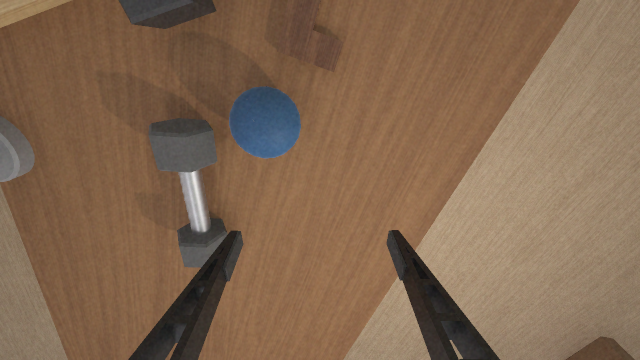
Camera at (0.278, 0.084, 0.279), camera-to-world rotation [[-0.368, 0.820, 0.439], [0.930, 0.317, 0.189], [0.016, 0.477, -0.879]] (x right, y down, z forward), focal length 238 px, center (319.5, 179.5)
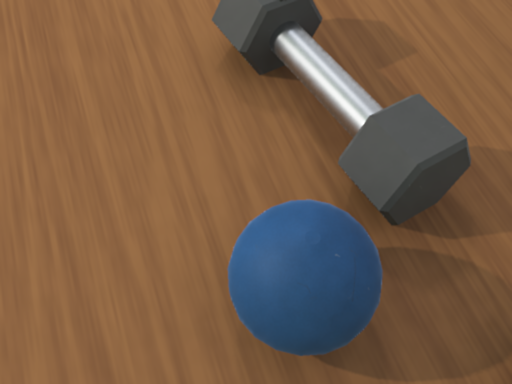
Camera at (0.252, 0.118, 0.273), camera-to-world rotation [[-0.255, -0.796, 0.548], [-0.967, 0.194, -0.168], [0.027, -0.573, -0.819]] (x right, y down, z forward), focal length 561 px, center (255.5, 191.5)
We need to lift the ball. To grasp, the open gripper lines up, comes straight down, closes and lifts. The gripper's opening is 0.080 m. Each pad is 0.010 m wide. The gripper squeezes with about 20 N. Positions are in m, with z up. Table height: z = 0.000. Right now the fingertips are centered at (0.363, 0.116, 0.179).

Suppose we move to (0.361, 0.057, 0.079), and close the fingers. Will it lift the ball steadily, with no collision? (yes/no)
no

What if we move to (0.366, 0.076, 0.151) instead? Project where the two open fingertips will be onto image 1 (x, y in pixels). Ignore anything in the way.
(189, 193) and (317, 193)

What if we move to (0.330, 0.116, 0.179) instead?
(257, 190) and (419, 190)
